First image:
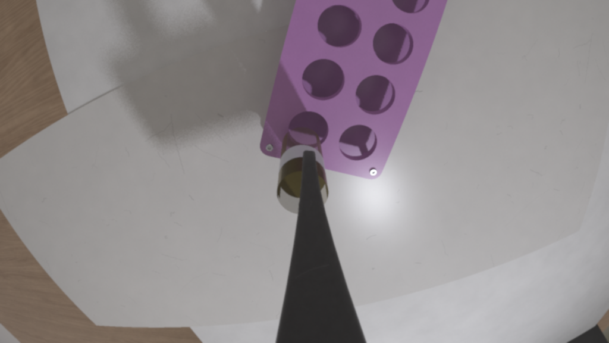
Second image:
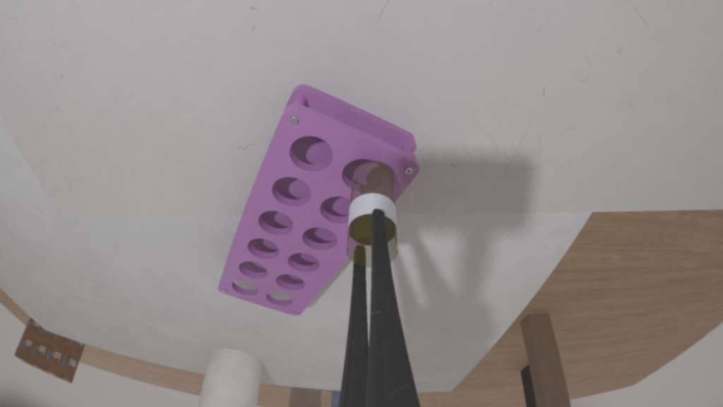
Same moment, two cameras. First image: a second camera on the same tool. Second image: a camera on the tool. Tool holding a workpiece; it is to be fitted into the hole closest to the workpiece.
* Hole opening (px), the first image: [308, 130]
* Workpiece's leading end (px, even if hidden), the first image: [301, 144]
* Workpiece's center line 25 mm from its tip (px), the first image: [301, 167]
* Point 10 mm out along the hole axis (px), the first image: [309, 137]
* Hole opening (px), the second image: [363, 175]
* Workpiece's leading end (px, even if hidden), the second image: [372, 176]
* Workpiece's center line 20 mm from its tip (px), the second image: [372, 205]
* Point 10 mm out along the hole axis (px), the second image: [362, 189]
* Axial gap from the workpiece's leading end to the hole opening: 6 mm
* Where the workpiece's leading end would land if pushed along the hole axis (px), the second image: [372, 168]
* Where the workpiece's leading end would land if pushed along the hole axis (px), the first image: [301, 140]
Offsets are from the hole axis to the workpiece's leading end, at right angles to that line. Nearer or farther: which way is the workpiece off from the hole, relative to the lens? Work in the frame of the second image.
Nearer
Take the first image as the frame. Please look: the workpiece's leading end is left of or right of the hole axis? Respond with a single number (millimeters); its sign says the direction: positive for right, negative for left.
-4
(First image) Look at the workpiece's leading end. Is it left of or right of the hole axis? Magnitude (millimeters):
Left, 4 mm
